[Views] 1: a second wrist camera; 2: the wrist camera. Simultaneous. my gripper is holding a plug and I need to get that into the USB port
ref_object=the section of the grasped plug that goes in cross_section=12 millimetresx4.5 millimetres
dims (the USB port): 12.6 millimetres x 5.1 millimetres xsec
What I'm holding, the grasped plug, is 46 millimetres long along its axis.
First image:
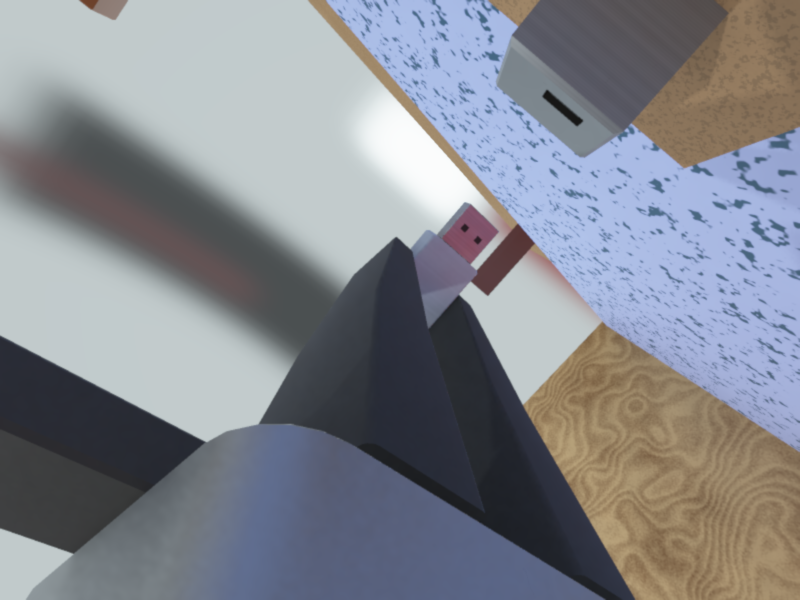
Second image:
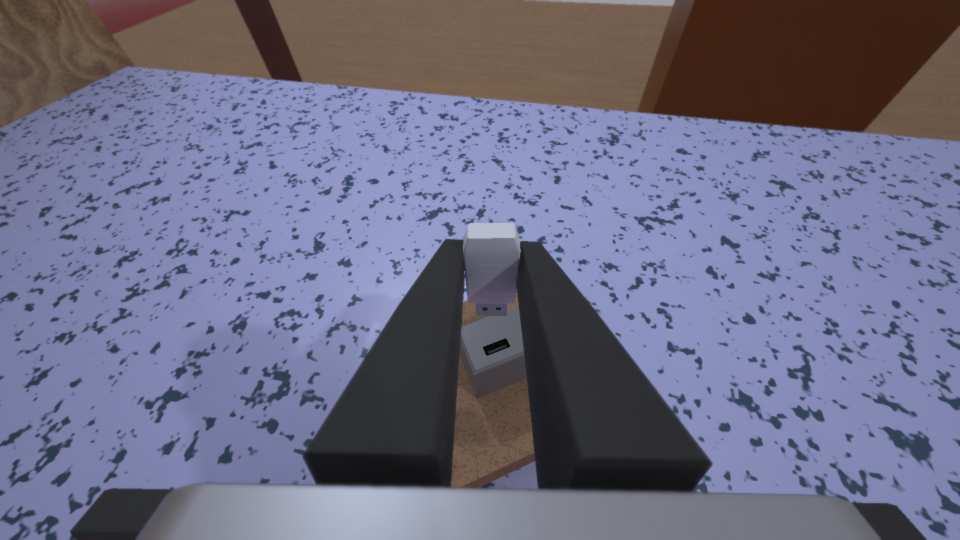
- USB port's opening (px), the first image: (562,108)
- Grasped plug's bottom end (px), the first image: (482,216)
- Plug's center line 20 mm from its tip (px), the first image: (434,272)
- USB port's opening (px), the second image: (496,346)
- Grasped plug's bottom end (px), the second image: (491,311)
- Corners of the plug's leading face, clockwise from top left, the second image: (476,306), (506,306), (506,316), (476,316)
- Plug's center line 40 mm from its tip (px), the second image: (491,244)
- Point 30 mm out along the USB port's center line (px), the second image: (497,314)
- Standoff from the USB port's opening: 34 mm
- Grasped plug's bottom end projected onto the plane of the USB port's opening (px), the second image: (491,348)
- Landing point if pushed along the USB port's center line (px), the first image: (569,114)
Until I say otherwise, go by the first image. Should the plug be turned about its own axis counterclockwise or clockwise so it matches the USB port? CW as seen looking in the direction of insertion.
Counterclockwise
